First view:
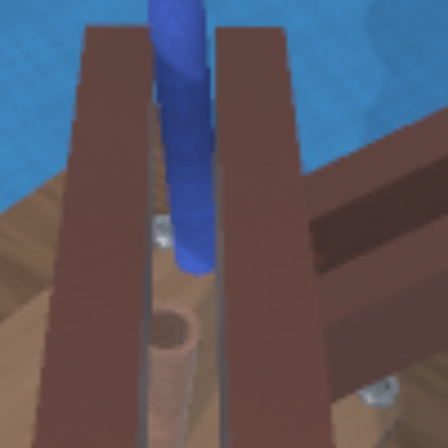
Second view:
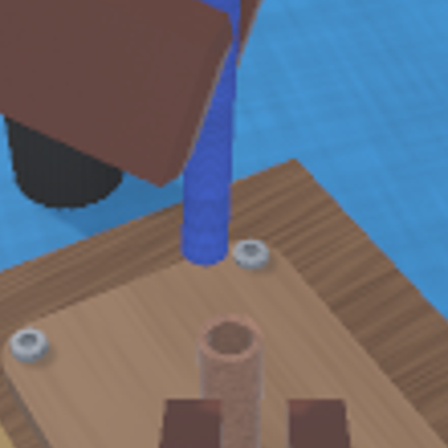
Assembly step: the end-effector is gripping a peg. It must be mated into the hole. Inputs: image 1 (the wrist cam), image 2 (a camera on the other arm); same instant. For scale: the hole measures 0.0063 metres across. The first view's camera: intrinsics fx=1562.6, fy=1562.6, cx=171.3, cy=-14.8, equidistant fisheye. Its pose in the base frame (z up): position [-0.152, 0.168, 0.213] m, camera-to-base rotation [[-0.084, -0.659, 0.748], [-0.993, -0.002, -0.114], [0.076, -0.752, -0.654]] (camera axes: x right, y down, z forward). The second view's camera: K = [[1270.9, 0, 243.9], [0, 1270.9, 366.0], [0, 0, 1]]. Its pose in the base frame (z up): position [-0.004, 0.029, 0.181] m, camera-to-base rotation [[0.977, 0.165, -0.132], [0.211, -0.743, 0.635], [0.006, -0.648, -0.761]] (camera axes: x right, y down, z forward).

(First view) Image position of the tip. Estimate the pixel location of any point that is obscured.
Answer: [199, 259]
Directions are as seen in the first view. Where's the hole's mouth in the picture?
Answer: [165, 328]
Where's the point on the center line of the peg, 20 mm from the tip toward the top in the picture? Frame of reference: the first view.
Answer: [189, 148]
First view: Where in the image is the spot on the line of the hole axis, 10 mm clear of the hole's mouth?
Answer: [171, 282]
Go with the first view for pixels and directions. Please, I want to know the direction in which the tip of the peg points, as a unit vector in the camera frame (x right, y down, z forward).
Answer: [0.07, 0.75, 0.65]
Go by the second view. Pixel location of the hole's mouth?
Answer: [230, 336]
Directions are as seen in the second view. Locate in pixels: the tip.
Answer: [204, 254]
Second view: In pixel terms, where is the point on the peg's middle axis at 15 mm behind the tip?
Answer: [208, 155]
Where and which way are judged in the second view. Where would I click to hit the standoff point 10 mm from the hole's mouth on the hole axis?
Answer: [230, 287]
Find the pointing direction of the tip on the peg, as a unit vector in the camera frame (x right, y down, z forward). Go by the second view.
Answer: [-0.05, 0.75, 0.66]
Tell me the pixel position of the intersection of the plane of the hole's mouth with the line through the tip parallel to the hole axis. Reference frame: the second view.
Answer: [206, 347]
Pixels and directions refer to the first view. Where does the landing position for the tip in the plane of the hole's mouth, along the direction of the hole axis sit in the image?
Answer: [187, 345]
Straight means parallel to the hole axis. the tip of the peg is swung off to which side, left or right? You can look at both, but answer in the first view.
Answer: right
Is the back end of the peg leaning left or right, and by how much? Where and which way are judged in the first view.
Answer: Left, 8.4°
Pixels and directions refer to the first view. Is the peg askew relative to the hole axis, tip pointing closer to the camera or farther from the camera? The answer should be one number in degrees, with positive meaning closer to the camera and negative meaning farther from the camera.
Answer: -0.9
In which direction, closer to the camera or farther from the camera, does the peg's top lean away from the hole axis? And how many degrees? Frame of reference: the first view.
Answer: 0.9° closer
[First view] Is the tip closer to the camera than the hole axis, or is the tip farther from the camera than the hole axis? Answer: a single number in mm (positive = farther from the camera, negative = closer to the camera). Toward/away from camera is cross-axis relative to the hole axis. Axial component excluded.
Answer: -2.2
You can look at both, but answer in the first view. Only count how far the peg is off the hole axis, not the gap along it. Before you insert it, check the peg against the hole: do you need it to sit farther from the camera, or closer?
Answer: Farther
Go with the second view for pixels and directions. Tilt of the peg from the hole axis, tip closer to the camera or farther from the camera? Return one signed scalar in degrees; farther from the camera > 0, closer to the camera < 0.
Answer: -8.0
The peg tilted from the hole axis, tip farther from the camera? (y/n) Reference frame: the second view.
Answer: no
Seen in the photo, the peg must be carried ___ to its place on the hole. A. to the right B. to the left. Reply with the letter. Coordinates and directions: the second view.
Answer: A
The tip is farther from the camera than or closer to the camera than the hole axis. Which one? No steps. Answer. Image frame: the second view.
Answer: closer
